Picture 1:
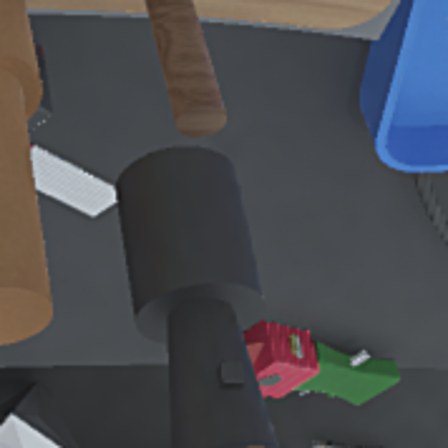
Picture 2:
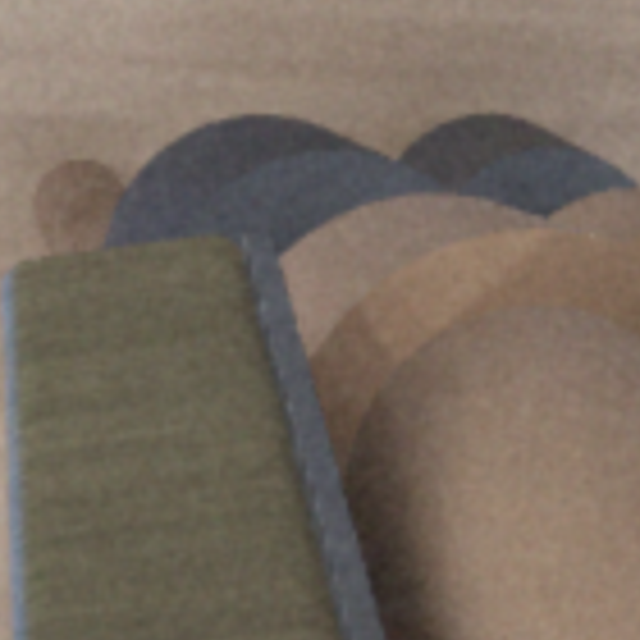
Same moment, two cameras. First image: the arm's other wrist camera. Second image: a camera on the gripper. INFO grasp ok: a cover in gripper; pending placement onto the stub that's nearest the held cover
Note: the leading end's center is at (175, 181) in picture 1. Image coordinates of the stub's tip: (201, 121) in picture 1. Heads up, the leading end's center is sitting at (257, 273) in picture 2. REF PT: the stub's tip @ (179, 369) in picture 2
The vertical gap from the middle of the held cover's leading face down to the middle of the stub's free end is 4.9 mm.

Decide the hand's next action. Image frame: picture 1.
Shift the cover 4.5 mm to the right and 4.0 mm toward the viewer. Then guide it straight on.
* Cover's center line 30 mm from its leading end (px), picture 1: (218, 414)
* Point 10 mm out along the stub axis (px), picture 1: (218, 187)
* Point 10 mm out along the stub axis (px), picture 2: (205, 413)
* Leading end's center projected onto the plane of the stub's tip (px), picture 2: (242, 256)
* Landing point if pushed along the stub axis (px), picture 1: (168, 150)
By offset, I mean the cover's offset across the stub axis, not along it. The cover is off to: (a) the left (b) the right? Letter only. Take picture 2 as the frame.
b
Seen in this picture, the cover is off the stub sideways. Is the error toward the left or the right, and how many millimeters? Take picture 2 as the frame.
Toward the right, 2.9 mm
